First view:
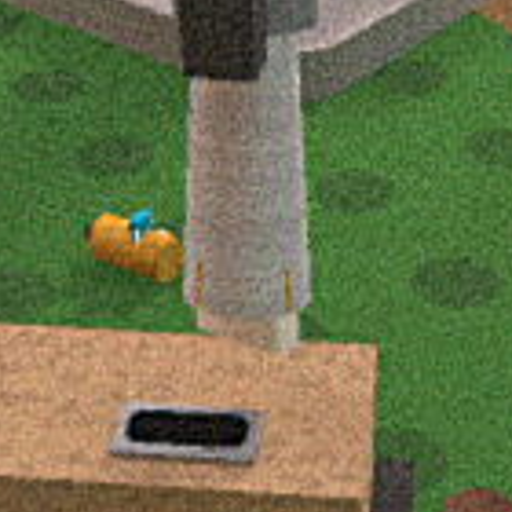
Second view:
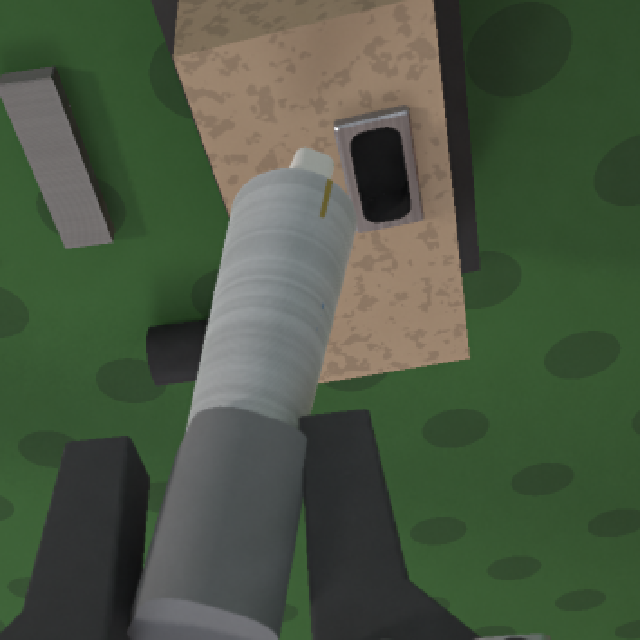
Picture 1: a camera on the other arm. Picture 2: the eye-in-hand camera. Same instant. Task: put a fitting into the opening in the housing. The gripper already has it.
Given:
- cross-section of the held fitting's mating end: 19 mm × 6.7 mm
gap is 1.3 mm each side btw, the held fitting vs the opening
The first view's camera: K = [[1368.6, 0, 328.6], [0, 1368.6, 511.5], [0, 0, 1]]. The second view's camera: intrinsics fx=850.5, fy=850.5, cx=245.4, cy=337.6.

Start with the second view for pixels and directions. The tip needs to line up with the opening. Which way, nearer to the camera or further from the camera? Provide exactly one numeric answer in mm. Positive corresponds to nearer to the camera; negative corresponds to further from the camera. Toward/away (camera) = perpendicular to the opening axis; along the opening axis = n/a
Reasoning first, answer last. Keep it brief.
The second view: tip at [300, 190], opening at [381, 177]
The first view: tip at [247, 336], opening at [187, 428]
Let g be the gap along the axis, d the offset away from the second view's camera, and s the offset to the right in the second view
s ≈ -14.5 mm
In the second view it looks -0.7 mm out along the axis: 0.62 g + 0.78 d + 0.06 s = -0.7
In the first view it looks 11.8 mm across the axis (right is positive): -0.96 d - 0.28 s = 11.8
Solving: g = 10.4 mm, d = -8.1 mm
So: -8.1

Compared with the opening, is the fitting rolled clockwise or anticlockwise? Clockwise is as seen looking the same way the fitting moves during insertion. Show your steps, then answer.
Across its tip, its midline runs from [283, 183] to [317, 196]
Matched to the opening, that would run from [282, 191] to [318, 188]
So it's rolled about 31° clockwise
So: Clockwise

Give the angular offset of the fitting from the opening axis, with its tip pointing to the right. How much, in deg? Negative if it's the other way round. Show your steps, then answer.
Tip at [300, 190]
50 mm back along its center line: [245, 431]
If it were straight, that would be at [318, 426]
The difference has a component of 73.9 px to the left
At about 7.41 px/mm, that's 73.9 / 7.41 = 10.0 mm
Its rear end leans asin(10.0 / 50) = 12° that way, so its tip points to the right
So: 12

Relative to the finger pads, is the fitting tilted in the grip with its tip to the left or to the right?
Right

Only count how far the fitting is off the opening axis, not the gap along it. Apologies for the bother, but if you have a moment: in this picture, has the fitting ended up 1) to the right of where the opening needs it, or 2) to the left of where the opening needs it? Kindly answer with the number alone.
2

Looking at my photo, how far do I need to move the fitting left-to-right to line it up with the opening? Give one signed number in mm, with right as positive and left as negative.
+14.5 mm

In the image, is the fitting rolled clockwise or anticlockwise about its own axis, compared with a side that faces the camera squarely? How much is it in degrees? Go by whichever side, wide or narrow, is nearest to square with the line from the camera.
Clockwise, 9°

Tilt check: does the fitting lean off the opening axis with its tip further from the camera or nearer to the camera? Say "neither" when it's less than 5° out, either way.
neither

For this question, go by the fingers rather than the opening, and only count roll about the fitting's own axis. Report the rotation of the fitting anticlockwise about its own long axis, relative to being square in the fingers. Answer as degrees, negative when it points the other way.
-26
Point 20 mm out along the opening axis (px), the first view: [179, 336]
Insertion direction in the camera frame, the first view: [-0.01, 0.72, 0.69]
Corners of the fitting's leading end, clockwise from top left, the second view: [299, 145], [335, 158], [301, 230], [267, 219]
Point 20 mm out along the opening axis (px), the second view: [394, 250]
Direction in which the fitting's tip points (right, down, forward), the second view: [0.19, -0.76, 0.62]
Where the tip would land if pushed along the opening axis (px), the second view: [297, 153]
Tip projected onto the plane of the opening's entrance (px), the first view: [249, 382]

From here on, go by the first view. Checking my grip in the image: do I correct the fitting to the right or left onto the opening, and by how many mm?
Left, 11.5 mm

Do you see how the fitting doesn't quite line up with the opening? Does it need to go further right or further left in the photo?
It needs to go further left.
